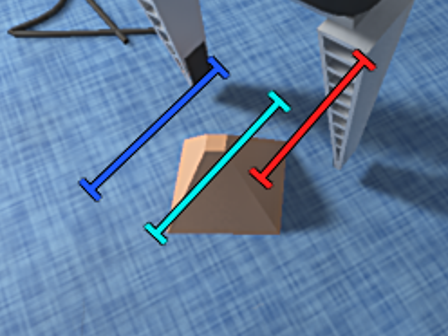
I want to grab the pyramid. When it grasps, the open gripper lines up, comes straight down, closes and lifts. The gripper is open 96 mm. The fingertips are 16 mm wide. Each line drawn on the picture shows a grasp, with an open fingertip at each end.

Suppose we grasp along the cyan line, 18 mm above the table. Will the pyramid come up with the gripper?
No
